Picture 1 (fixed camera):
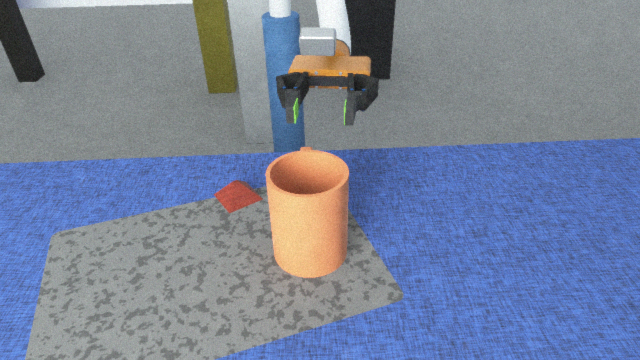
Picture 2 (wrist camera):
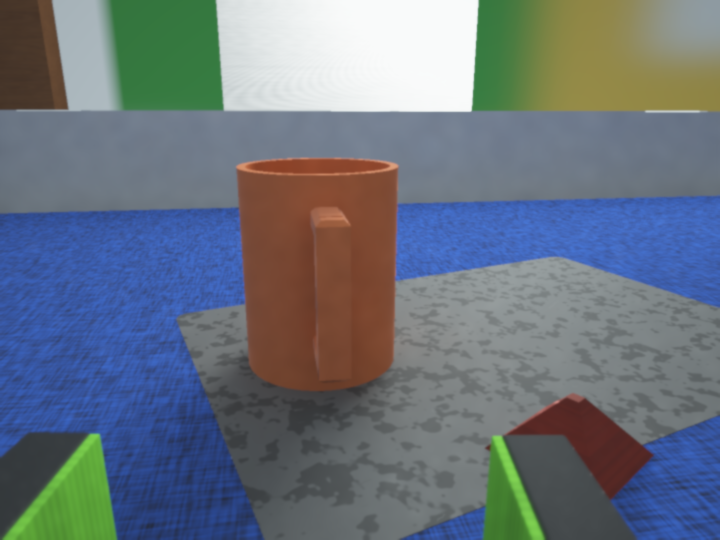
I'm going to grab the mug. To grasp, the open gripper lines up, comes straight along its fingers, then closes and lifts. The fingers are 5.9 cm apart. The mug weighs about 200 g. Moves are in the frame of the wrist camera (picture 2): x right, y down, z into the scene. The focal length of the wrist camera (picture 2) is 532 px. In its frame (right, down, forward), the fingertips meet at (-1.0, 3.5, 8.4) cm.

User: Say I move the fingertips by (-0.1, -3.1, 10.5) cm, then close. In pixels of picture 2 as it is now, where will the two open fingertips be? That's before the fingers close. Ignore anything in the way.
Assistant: (247, 282) and (413, 283)

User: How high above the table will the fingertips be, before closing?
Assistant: 5.6 cm

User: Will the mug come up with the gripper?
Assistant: Yes.

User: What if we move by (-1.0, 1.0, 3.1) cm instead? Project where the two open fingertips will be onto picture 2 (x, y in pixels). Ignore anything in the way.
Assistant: (129, 482) and (403, 483)
